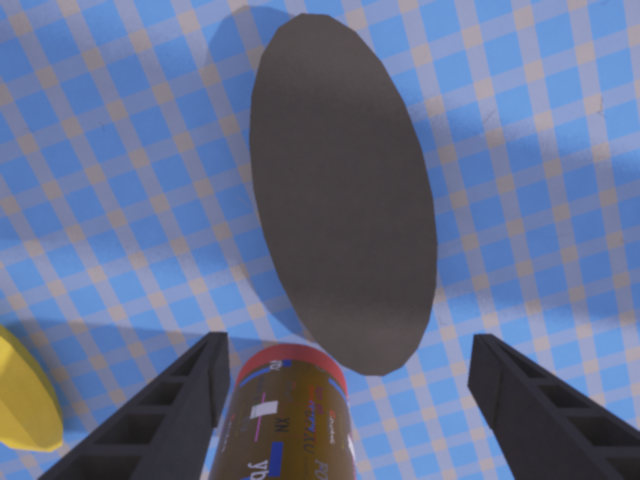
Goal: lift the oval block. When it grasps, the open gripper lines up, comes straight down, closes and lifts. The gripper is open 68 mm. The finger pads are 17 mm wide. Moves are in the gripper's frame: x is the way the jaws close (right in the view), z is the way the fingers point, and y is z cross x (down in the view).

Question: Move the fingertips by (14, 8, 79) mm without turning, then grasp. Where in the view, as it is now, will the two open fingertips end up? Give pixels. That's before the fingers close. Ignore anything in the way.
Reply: (293, 278) and (441, 279)

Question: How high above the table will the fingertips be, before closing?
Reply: 9 mm

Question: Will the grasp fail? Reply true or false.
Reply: true
